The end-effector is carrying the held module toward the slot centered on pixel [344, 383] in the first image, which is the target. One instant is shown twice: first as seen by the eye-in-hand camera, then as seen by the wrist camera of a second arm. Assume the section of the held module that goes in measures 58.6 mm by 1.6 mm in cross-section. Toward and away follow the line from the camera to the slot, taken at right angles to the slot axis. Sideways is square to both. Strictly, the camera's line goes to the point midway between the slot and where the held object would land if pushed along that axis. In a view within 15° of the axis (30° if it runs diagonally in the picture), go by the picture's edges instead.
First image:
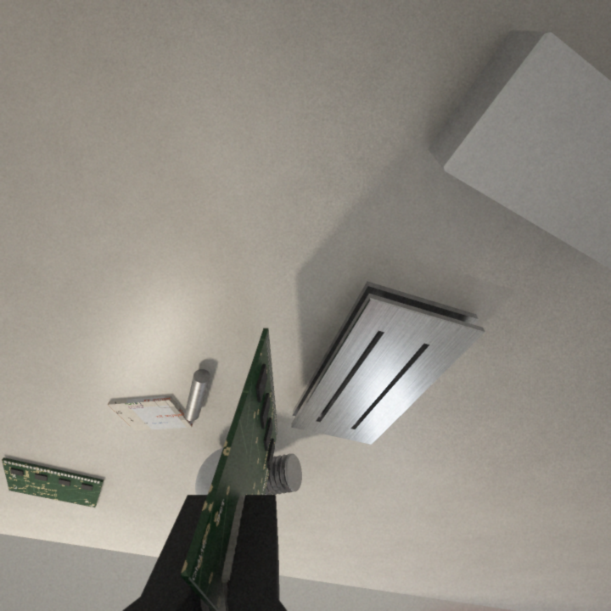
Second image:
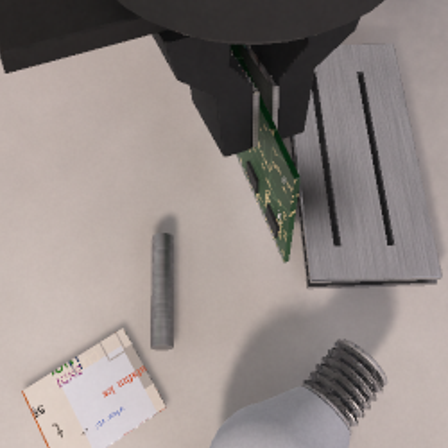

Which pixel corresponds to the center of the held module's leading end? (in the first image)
[271, 386]

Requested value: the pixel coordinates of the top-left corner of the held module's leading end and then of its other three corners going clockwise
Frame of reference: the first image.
[263, 329], [268, 329], [277, 429], [274, 428]

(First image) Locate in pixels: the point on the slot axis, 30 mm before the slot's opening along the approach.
[348, 466]

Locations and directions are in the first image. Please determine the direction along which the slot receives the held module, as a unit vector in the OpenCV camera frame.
[0.05, -0.66, 0.75]

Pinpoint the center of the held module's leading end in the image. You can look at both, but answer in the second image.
[246, 173]

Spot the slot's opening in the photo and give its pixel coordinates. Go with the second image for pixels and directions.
[324, 153]

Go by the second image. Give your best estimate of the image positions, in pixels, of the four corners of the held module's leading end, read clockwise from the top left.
[210, 98], [215, 96], [287, 258], [282, 260]

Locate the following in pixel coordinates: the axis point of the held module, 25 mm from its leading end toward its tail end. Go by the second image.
[247, 138]

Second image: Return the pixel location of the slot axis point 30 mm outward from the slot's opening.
[341, 111]

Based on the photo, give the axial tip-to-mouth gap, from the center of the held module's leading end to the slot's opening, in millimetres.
3.5 mm

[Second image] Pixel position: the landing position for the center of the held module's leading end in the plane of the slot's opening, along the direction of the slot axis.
[245, 177]

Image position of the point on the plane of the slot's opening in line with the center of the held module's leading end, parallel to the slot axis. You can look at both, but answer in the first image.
[273, 378]

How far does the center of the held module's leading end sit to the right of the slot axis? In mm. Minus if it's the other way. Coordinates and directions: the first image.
-26.7

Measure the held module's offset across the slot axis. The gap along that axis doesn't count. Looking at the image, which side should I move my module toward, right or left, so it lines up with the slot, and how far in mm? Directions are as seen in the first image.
Right, 26.7 mm

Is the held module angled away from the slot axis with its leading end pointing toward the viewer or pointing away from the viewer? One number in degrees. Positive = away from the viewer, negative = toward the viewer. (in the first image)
2.2

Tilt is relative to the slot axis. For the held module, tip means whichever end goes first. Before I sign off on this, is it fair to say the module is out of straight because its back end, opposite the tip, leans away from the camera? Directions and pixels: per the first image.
No

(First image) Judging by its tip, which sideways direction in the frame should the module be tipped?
Left

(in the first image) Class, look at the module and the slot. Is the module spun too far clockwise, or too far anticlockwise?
anticlockwise

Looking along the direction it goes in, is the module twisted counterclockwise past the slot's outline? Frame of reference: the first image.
Yes.
